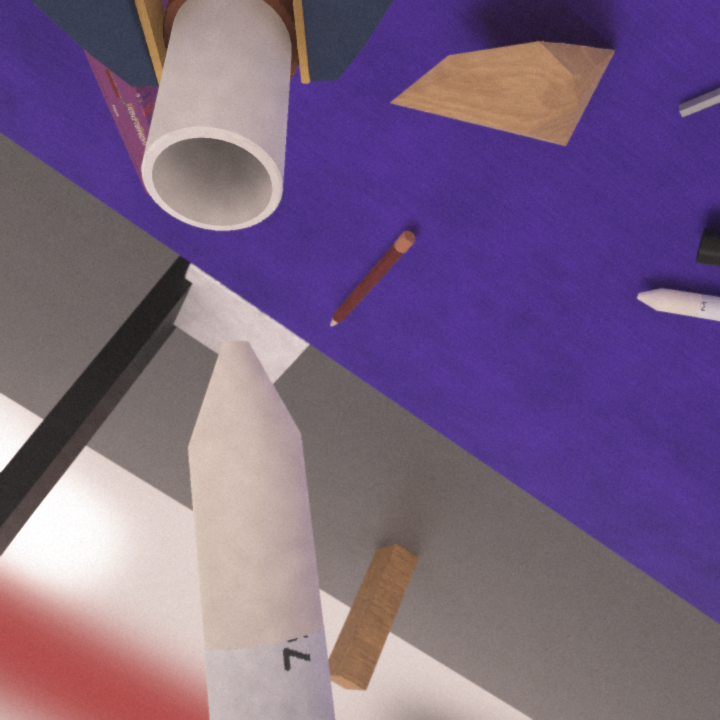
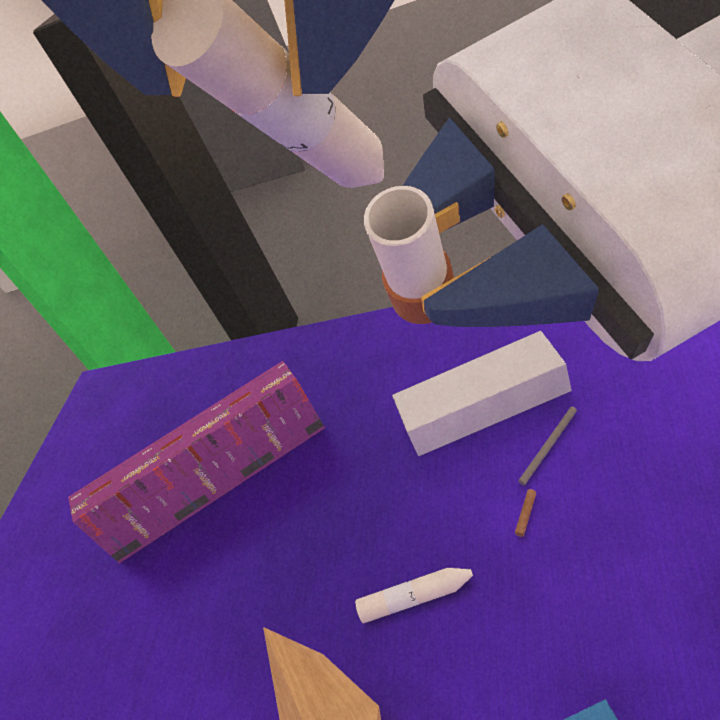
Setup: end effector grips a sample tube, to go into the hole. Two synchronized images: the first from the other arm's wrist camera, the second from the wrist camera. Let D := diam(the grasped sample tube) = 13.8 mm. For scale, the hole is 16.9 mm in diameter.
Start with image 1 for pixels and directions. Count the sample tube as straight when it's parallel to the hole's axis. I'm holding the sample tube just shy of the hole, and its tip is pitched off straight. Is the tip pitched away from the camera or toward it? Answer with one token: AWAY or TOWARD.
TOWARD
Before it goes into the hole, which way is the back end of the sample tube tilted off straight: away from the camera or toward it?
The back end is tilted 16° away from the camera.
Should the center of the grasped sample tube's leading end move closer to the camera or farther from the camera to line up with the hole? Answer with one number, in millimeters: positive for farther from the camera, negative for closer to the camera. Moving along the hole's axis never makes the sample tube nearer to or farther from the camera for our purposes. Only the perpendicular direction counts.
-1.8
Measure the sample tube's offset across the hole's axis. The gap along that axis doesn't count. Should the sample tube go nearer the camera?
Yes
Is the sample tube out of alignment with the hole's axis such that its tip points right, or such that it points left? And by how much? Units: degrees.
Left, 11°
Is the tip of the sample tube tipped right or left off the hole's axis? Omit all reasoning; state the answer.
Left
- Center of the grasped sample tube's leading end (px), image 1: (235, 344)
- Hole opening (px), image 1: (213, 185)
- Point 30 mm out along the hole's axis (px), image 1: (187, 365)
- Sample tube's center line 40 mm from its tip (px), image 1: (269, 681)
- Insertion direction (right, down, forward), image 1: [-0.01, -0.85, 0.52]
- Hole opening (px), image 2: (397, 214)
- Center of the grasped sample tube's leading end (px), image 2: (377, 176)
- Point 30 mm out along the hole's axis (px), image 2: (374, 144)
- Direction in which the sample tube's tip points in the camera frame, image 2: [0.44, 0.09, 0.90]
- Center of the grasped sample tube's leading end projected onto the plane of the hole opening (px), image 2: (396, 232)
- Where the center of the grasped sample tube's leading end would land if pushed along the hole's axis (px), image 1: (249, 200)
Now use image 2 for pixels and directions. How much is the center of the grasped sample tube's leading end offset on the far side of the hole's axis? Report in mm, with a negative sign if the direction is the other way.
-5.4
